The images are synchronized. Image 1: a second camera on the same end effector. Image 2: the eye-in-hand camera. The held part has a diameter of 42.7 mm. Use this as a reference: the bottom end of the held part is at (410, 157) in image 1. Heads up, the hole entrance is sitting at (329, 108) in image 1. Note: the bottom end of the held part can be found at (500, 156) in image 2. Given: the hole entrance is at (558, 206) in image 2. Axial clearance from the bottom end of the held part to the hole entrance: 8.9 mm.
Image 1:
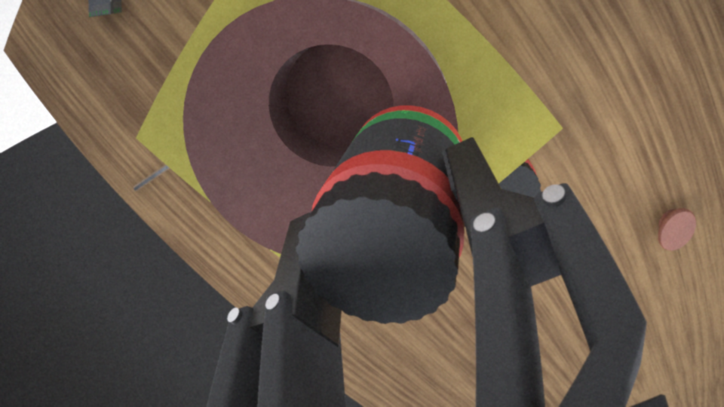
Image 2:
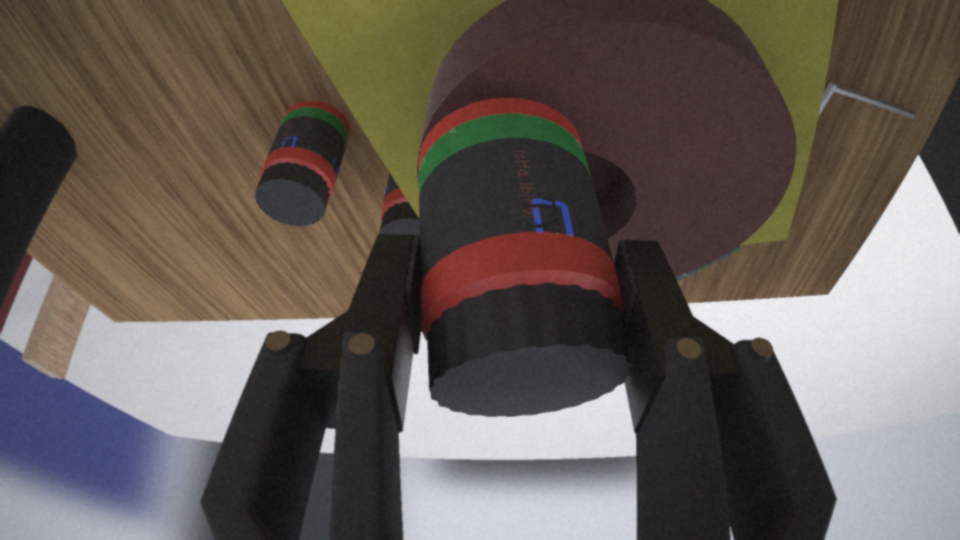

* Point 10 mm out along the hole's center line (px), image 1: (323, 114)
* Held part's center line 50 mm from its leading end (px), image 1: (384, 236)
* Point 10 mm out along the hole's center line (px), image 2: (560, 231)
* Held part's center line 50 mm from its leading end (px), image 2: (523, 326)
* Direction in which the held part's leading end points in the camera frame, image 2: [-0.08, -0.85, 0.52]
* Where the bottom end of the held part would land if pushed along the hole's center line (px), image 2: (500, 133)
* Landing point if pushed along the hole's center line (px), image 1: (410, 149)
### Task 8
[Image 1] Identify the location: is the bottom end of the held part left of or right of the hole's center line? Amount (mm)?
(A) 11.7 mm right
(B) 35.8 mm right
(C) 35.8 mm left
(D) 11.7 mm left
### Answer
B
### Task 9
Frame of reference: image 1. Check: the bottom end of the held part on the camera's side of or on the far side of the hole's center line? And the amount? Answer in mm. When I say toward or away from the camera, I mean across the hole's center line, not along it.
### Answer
Far side, 4.4 mm
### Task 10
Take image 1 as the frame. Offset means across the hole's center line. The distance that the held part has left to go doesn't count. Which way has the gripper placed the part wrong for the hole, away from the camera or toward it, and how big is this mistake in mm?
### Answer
Away from the camera, 4.4 mm.
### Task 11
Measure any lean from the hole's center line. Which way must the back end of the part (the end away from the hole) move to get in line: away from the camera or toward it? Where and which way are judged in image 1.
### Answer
Toward it
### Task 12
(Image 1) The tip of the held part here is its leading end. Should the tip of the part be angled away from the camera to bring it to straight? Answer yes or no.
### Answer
yes
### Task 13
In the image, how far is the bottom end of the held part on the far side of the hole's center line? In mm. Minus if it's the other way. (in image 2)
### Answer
-31.9
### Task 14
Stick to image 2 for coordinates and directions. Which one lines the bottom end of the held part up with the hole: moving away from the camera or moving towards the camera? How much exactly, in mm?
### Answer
Away, 31.9 mm
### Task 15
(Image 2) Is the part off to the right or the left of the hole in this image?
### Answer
The left
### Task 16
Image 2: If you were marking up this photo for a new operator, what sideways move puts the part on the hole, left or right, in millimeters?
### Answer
Right, 16.7 mm
